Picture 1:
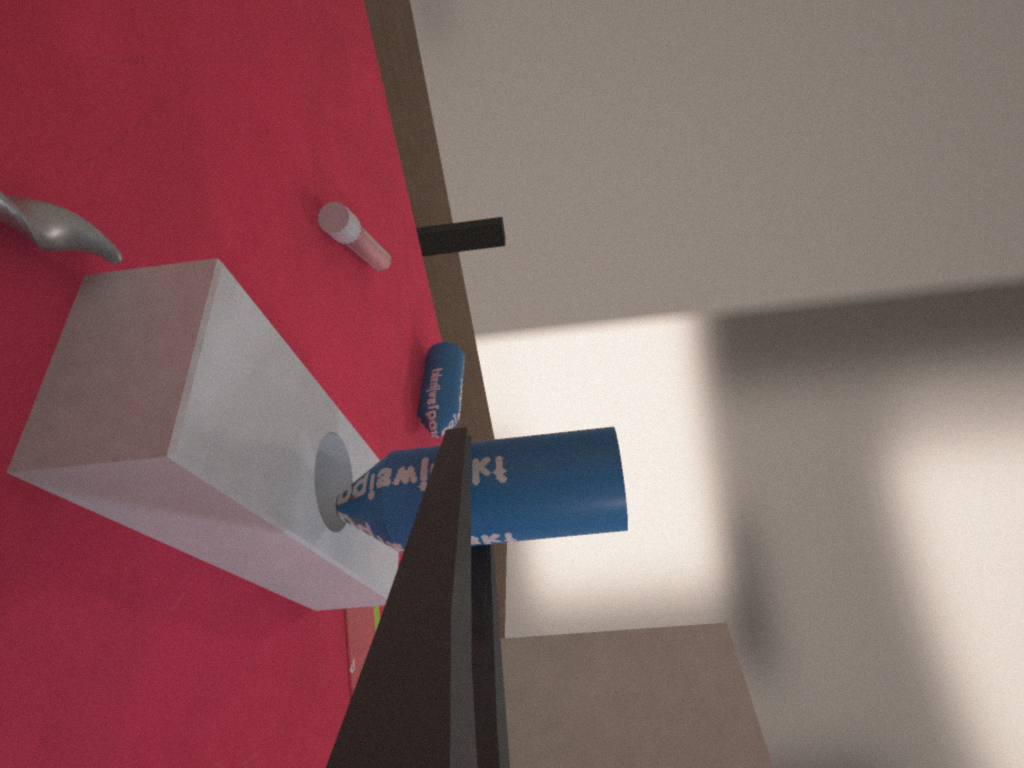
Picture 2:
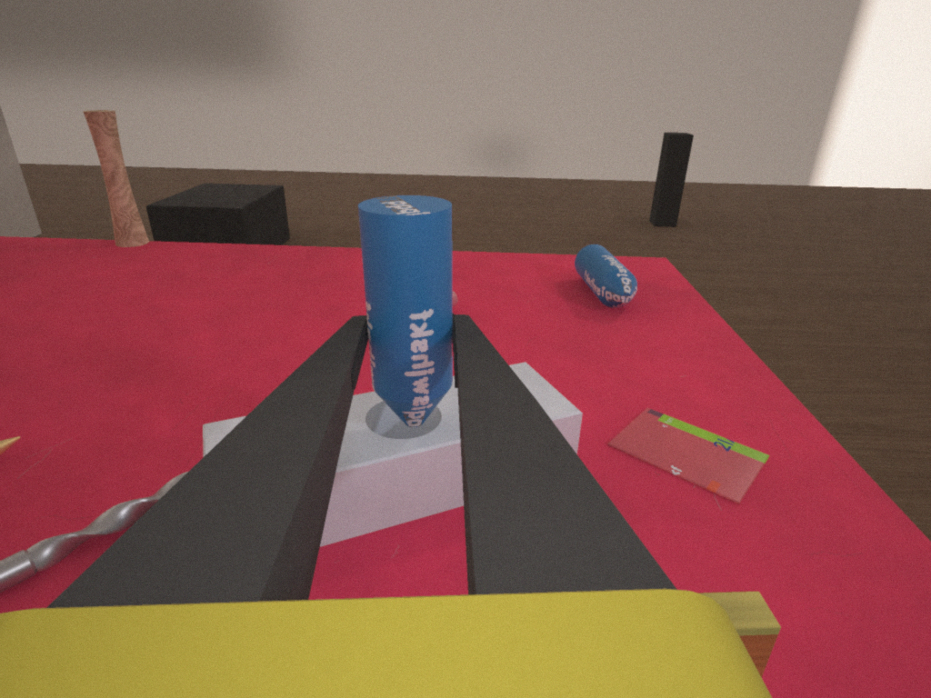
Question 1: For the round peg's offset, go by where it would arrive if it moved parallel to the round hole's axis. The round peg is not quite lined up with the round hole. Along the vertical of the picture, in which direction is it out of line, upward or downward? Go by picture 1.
Downward
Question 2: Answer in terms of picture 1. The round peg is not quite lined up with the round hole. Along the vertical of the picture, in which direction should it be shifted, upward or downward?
Upward
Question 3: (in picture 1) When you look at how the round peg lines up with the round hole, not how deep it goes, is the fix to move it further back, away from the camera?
Yes
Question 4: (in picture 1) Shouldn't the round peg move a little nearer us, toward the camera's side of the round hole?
No
